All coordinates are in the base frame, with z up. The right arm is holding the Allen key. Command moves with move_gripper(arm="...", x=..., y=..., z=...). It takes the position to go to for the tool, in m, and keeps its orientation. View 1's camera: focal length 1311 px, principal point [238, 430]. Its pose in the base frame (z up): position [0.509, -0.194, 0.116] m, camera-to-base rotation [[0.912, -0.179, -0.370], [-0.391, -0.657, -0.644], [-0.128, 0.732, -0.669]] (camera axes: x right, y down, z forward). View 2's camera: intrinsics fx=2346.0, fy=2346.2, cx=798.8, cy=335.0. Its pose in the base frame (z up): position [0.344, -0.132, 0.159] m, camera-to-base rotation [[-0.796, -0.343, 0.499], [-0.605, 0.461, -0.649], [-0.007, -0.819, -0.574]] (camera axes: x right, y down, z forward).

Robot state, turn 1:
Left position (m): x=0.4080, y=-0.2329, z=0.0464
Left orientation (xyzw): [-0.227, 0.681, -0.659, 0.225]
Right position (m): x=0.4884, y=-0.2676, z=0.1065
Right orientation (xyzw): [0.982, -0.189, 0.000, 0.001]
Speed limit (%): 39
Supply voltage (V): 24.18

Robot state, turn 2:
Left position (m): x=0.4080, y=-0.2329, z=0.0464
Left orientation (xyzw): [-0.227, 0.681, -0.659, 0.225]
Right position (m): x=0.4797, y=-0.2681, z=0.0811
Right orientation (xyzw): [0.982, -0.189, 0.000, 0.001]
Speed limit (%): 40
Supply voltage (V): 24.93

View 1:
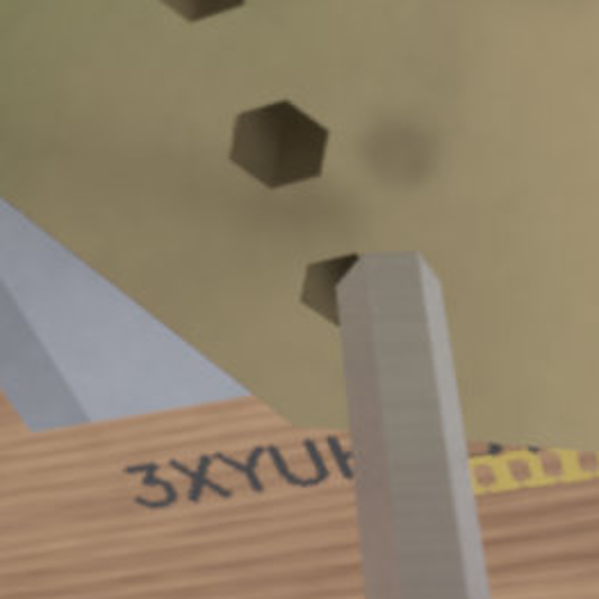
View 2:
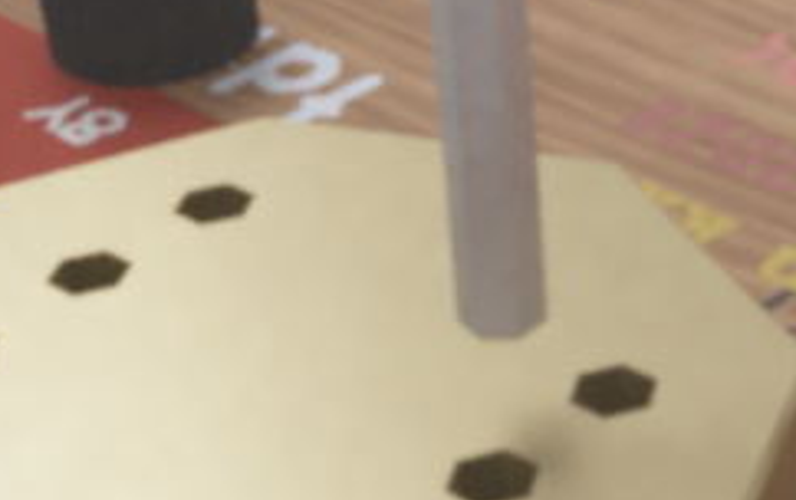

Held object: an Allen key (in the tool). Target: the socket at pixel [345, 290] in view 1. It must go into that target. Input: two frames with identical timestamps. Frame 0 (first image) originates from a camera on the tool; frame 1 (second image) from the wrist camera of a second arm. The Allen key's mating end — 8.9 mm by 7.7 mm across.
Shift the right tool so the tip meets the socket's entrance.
move_gripper(arm="right", x=0.4725, y=-0.2755, z=0.0720)

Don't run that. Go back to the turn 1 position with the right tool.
move_gripper(arm="right", x=0.4884, y=-0.2676, z=0.1065)

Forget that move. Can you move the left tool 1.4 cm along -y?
move_gripper(arm="left", x=0.4080, y=-0.2469, z=0.0464)
